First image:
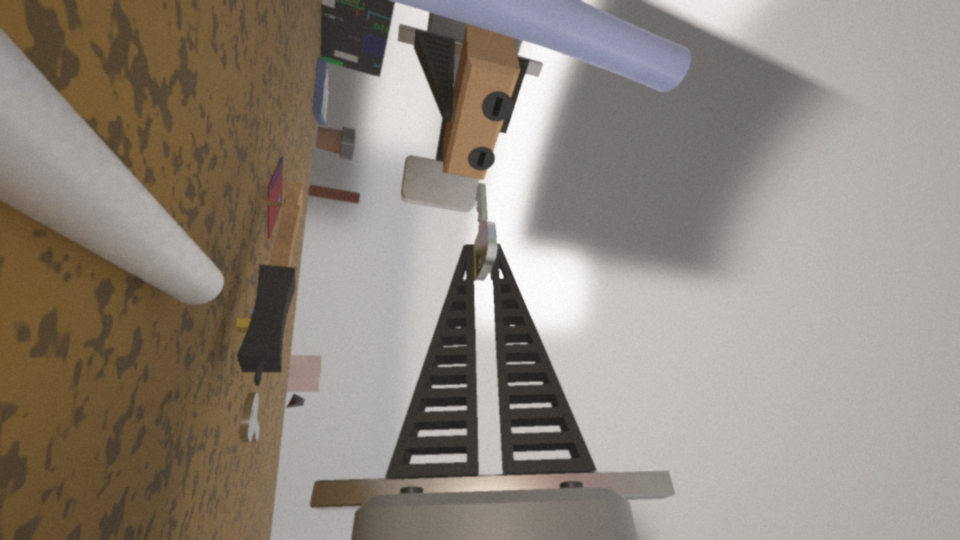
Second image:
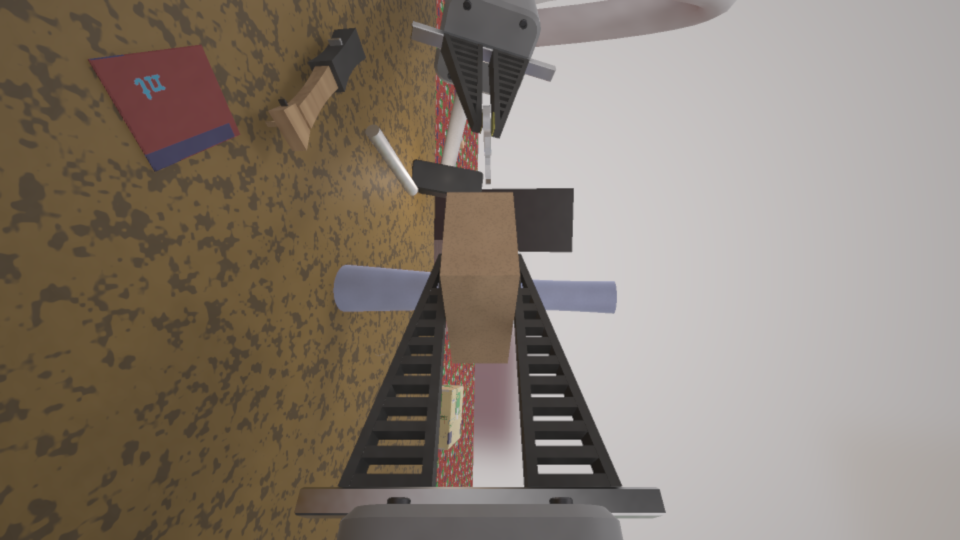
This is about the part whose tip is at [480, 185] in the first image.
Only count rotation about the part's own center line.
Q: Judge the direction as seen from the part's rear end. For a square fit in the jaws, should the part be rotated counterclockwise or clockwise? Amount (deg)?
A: 19° counterclockwise
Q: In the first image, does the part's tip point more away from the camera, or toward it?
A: Away
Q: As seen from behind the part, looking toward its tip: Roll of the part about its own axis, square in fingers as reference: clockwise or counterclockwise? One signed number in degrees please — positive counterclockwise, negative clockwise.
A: -19
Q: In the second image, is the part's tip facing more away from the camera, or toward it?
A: Toward
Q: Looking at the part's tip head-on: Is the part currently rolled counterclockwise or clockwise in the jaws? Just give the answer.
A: Counterclockwise
